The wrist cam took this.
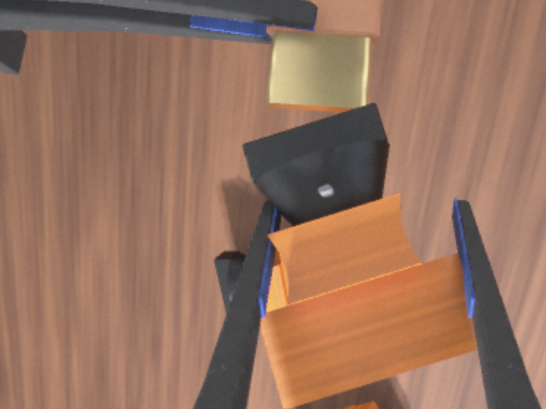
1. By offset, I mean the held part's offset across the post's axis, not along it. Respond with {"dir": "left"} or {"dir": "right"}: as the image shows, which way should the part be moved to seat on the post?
{"dir": "right"}

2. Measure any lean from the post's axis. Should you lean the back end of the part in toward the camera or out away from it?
away

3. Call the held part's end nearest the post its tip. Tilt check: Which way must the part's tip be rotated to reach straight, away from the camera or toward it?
The tip must be rotated 3° toward the camera.

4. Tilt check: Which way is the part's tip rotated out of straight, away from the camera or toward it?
The tip is rotated 3° away from the camera.

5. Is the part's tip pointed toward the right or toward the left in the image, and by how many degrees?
Toward the left, 21°

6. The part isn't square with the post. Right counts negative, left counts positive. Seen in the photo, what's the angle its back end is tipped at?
-21°

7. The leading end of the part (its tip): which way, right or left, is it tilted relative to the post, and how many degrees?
Left, 21°
